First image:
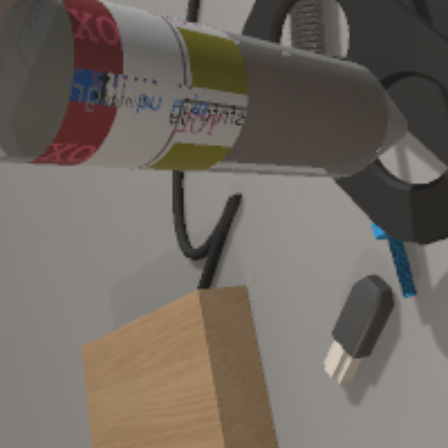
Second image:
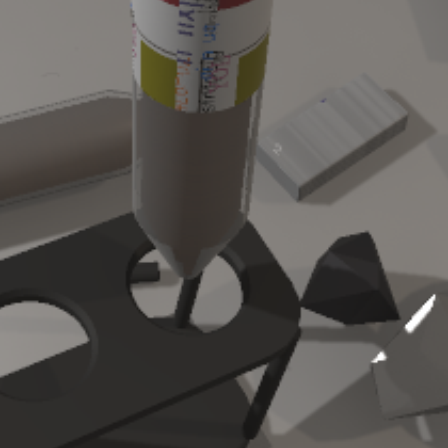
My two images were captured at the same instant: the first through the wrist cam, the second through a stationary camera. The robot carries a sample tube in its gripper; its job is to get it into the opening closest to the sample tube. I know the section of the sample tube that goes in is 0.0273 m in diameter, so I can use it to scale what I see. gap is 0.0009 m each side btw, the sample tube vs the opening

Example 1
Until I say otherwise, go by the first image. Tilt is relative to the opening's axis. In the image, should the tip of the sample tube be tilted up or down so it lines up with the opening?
up

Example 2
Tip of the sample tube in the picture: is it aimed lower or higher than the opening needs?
lower

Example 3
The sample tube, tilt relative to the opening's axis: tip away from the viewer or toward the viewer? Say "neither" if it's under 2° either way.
neither

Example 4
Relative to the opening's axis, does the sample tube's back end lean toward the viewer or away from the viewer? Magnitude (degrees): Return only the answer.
Toward, 1.5°
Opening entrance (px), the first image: (407, 131)
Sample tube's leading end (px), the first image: (396, 127)
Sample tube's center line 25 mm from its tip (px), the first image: (337, 119)
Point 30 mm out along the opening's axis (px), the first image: (336, 137)
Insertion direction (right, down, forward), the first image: [0.73, -0.06, 0.69]
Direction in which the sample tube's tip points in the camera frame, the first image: [0.71, 0.07, 0.70]
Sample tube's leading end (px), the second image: (187, 268)
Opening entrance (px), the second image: (188, 281)
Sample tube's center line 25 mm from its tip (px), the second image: (191, 202)
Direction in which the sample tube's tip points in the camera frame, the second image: [-0.01, 0.56, 0.83]
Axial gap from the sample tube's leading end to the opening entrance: 5.2 mm
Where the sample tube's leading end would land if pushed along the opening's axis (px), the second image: (184, 279)
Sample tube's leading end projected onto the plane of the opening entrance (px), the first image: (407, 126)
